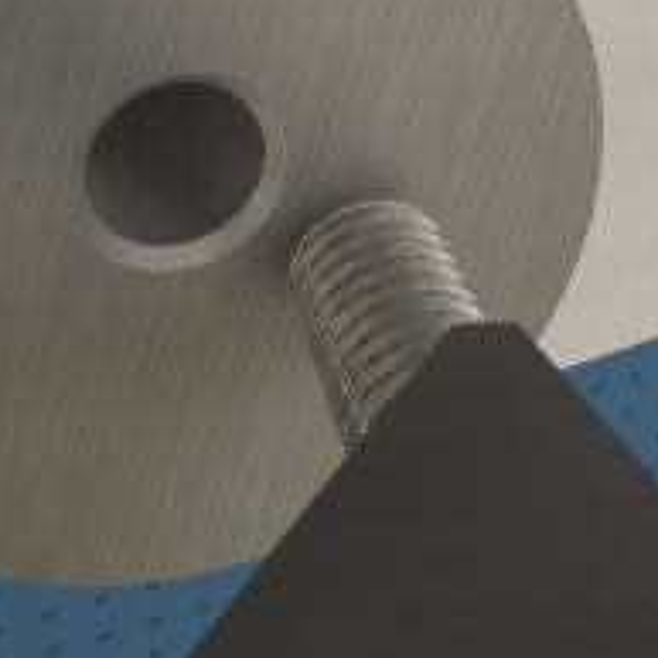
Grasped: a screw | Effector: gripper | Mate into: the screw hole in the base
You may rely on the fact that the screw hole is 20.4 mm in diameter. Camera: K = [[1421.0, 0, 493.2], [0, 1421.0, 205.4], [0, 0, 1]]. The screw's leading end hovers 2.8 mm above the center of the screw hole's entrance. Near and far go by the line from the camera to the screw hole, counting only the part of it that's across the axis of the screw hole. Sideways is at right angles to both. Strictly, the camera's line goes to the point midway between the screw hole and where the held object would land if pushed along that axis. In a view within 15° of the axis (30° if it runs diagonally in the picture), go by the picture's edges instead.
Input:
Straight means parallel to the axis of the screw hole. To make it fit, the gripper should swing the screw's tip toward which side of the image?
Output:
Left
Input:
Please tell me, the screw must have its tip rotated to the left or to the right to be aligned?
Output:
To the left.
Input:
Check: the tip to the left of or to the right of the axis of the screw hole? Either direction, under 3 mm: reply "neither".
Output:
right
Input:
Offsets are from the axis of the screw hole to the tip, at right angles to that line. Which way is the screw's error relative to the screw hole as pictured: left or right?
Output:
Right
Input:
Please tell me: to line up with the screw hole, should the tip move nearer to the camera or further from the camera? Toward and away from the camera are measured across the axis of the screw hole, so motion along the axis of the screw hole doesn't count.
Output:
nearer
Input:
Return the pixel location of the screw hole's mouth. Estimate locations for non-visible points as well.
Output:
x=182, y=174
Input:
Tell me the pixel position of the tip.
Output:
x=366, y=263
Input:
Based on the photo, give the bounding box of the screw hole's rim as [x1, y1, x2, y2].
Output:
[88, 89, 271, 255]
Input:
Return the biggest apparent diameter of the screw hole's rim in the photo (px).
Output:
190 px
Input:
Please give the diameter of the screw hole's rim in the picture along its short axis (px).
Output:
157 px
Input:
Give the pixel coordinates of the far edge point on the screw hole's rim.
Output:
x=228, y=235
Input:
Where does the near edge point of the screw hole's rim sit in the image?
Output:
x=132, y=109
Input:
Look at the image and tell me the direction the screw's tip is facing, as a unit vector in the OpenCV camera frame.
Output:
[-0.33, -0.57, 0.75]
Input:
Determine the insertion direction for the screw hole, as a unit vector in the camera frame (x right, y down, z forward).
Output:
[-0.47, -0.48, 0.74]
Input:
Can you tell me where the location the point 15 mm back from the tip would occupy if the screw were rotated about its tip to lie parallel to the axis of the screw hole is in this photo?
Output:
x=419, y=332
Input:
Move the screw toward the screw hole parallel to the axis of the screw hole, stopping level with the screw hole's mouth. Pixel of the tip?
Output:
x=356, y=251
